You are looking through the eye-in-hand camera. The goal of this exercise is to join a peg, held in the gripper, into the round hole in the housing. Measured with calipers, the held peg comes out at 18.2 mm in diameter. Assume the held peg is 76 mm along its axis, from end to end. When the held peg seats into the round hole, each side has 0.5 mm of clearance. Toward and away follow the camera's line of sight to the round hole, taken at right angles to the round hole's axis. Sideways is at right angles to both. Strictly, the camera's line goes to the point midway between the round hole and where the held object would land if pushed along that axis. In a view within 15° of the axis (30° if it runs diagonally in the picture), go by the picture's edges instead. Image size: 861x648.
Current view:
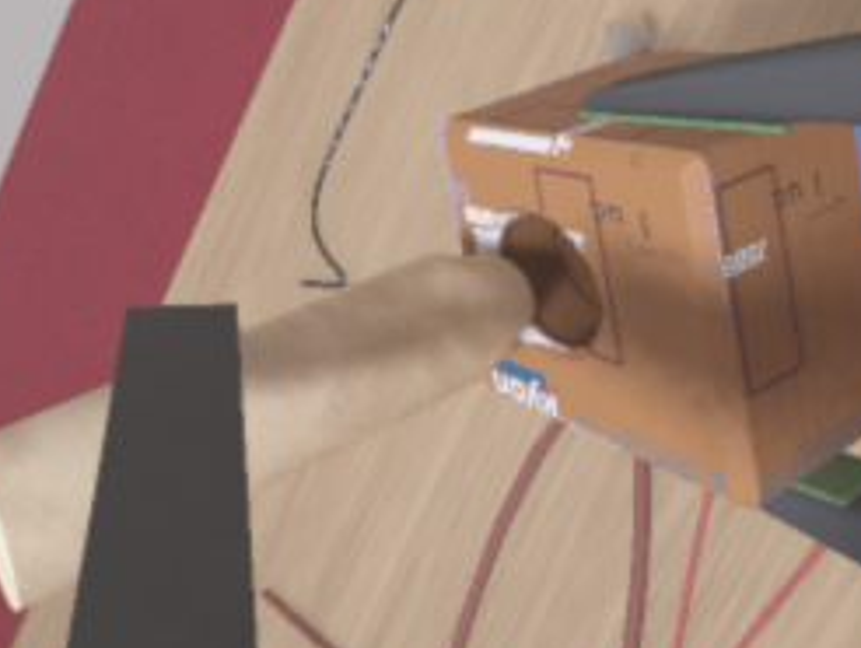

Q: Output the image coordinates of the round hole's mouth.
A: [540, 283]

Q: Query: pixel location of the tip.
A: [508, 290]

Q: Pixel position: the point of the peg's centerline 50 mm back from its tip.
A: [199, 430]

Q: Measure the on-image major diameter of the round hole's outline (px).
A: 149 px

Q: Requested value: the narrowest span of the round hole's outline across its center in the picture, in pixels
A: 85 px

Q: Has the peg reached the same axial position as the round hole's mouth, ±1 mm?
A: Yes

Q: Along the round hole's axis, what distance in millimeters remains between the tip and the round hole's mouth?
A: 0.1 mm

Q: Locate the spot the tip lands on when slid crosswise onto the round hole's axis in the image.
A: [539, 284]

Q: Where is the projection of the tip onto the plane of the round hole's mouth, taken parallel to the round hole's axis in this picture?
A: [509, 290]

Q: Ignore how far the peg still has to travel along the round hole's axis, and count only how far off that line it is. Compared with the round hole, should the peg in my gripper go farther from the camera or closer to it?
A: It should go closer to the camera.

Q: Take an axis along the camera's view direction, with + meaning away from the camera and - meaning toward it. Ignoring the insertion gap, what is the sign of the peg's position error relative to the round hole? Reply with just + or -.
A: +
